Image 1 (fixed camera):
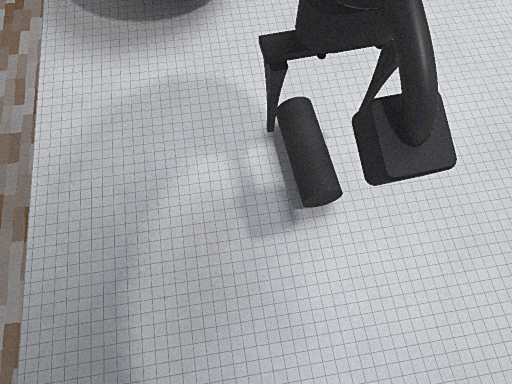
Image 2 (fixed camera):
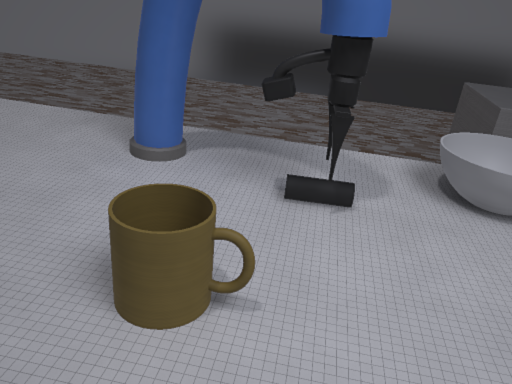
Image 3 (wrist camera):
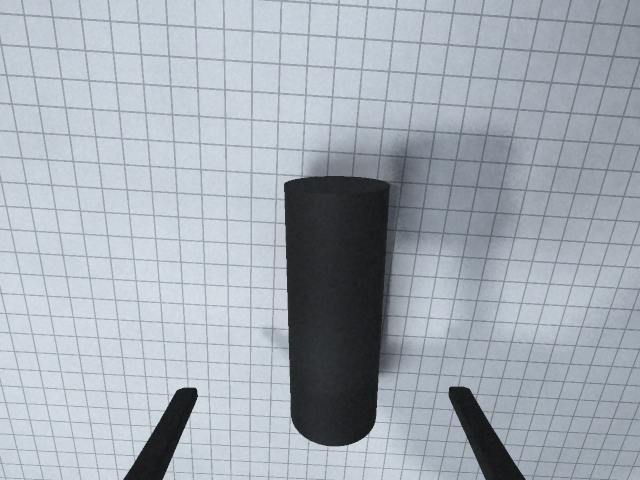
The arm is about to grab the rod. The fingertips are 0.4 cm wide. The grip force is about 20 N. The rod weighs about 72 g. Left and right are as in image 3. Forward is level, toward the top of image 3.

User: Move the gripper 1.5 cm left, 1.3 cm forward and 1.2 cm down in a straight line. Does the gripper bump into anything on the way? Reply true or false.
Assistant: false
